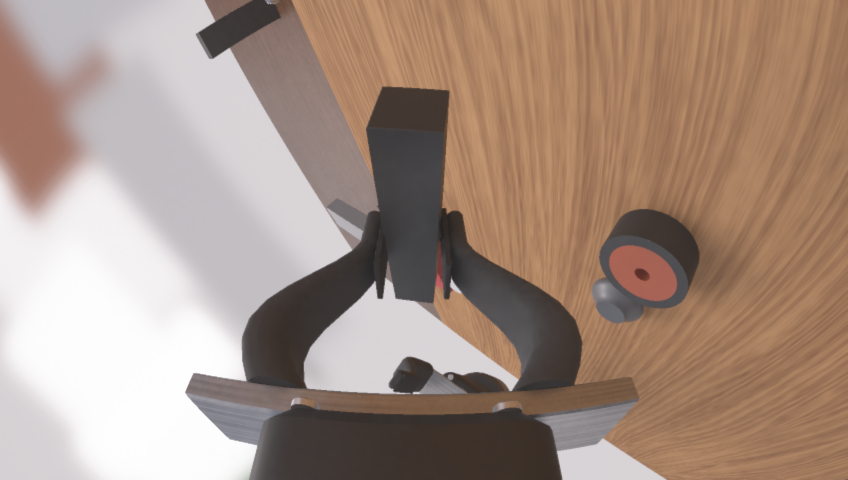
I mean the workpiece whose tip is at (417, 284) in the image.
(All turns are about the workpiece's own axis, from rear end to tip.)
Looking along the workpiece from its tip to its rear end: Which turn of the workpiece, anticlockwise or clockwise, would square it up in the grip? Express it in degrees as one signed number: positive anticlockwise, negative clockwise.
-7
